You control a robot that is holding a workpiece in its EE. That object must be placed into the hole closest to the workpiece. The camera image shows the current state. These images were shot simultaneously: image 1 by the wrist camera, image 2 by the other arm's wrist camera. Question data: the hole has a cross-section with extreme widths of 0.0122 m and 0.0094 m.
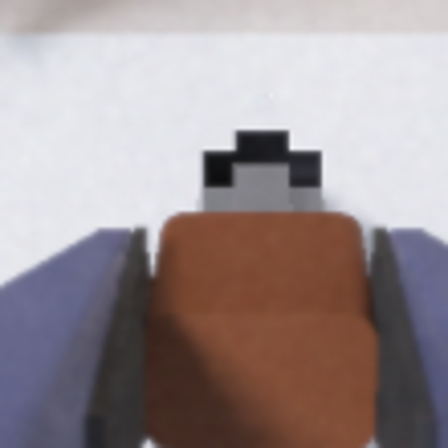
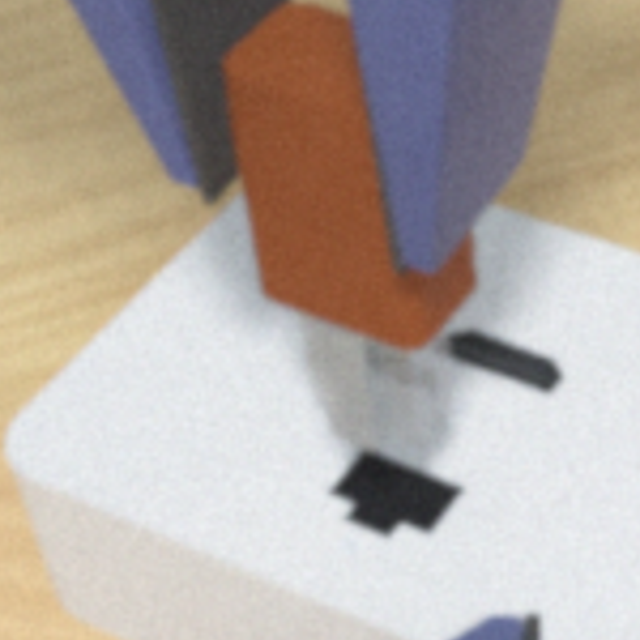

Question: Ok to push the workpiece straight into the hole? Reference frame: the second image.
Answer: Yes. It's lined up and straight, so push it straight in.
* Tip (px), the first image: (261, 220)
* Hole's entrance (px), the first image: (261, 185)
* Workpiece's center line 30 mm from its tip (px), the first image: (260, 337)
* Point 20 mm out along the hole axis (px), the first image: (261, 249)
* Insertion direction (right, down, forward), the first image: [0.00, -0.28, 0.96]
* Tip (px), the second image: (384, 408)
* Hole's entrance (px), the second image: (396, 490)
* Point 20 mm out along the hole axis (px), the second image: (377, 345)
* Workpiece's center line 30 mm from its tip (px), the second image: (353, 156)
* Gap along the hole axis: 12 mm
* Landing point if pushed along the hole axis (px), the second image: (395, 491)
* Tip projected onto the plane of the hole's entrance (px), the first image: (261, 183)
